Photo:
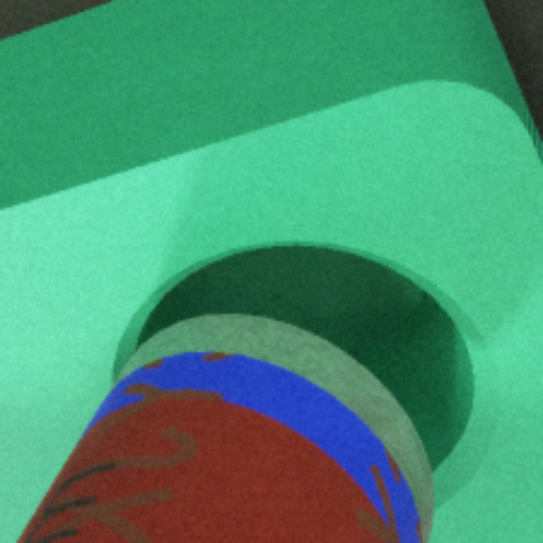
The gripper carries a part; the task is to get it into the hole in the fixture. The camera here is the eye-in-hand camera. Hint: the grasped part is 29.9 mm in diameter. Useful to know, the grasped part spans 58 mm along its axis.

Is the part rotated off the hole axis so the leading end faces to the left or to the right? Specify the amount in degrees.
Right, 16°
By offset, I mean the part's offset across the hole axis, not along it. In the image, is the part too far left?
Yes
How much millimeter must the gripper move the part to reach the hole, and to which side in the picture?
3.3 mm to the right
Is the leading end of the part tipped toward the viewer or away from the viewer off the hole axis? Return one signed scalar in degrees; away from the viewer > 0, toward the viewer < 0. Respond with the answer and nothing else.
+9
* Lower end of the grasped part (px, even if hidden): (270,450)
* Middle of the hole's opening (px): (301,397)
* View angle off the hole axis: 41°
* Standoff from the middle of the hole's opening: 7.3 mm
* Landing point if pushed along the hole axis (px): (266,395)
